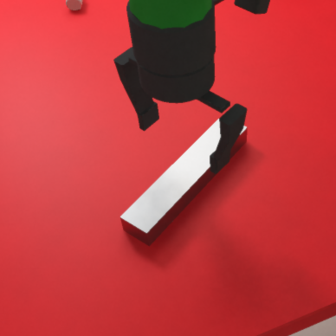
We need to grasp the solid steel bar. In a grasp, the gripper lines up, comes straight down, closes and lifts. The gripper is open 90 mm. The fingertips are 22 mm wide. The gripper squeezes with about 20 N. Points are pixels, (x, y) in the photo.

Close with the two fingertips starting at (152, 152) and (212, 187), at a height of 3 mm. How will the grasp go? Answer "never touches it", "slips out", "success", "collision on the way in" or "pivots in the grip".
success
